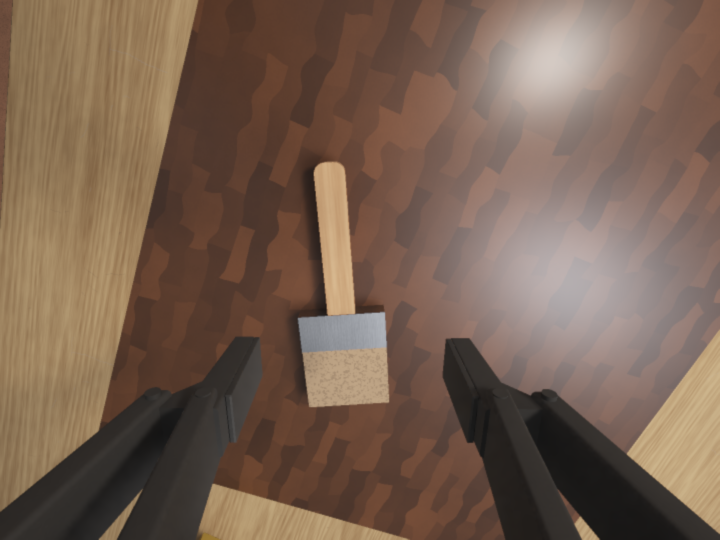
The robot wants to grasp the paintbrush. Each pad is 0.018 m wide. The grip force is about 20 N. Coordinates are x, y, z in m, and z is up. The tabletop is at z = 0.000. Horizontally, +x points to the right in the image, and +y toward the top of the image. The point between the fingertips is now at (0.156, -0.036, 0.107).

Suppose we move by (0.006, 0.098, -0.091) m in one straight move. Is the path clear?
Yes.

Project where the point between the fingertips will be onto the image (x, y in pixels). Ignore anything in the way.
(363, 115)
